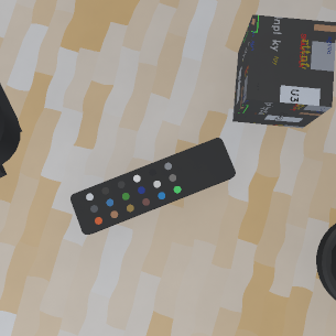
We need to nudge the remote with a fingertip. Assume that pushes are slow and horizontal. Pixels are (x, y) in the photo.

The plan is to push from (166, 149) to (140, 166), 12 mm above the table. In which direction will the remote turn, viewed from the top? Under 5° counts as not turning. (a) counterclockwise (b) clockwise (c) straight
c
